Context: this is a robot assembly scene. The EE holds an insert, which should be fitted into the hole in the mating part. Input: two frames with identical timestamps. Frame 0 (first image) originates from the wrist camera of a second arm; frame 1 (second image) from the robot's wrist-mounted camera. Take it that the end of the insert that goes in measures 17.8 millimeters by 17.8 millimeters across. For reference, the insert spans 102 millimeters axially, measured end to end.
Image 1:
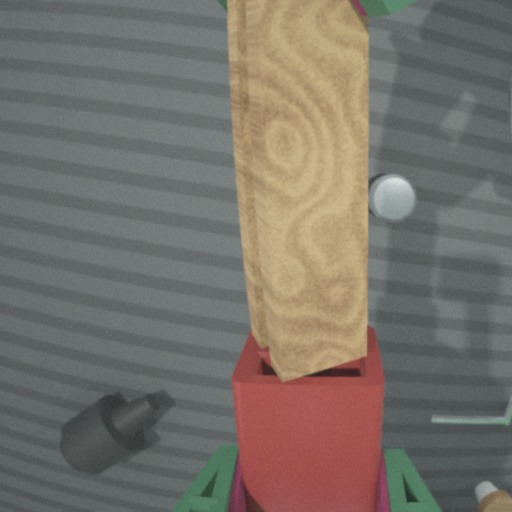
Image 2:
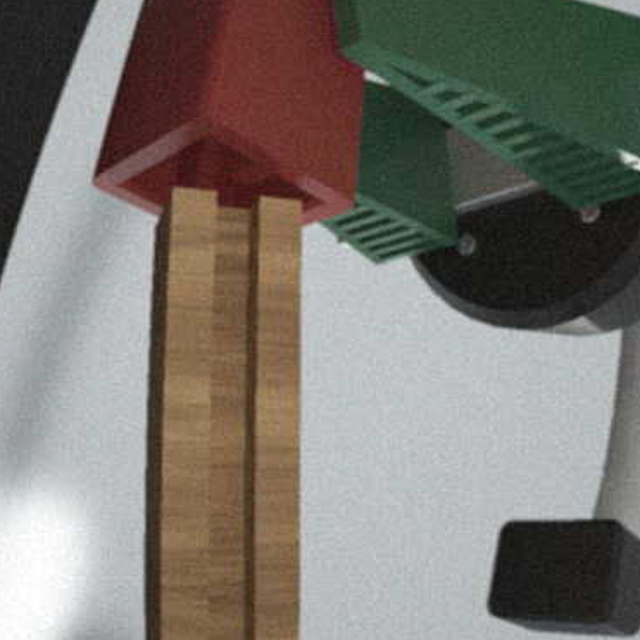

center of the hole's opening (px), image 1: [310, 351]
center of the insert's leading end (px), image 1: [307, 344]
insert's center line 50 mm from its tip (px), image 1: [295, 92]
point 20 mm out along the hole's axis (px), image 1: [310, 259]
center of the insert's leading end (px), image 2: [224, 214]
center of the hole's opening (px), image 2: [219, 193]
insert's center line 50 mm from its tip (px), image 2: [217, 569]
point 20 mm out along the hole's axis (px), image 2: [197, 324]
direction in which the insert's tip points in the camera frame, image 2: [0.00, -0.98, 0.22]
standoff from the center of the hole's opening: 2.4 mm
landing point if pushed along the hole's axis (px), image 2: [226, 200]
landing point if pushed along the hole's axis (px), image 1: [307, 355]
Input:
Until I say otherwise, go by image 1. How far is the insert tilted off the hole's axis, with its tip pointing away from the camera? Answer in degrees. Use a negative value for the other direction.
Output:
10
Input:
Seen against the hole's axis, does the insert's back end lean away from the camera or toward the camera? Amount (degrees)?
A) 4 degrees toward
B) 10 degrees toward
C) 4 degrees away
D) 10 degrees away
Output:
B
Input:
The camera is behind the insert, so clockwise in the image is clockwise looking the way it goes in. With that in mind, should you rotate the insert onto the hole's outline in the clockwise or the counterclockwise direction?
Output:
Rotate it in the clockwise direction.
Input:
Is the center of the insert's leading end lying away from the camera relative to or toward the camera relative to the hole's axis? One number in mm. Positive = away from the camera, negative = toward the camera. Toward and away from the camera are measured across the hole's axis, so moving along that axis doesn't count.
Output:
-1.8
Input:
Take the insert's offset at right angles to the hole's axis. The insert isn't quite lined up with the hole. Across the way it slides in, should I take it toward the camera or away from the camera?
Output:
away
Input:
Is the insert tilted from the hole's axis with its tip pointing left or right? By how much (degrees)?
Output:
right, 3 degrees
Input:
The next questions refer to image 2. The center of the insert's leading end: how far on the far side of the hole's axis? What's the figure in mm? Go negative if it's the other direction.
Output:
1.6
